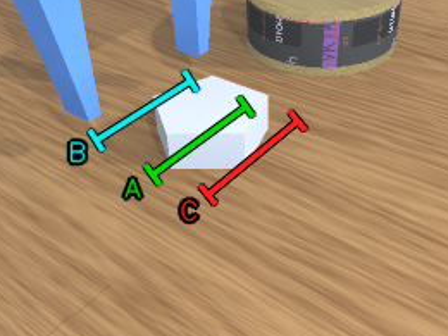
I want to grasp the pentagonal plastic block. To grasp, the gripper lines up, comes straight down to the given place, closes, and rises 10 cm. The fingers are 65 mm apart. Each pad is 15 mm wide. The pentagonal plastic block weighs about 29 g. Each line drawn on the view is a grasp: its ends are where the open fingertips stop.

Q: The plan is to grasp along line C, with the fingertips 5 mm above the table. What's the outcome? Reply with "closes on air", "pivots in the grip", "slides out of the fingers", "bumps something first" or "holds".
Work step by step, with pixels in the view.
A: Open fingertips: (208, 194) and (297, 121)
Way in: clear.
The fingers overlap it by 13 mm from their tips.
They meet a corner or a slope.
That's too steep for friction to hold.
Answer: slides out of the fingers
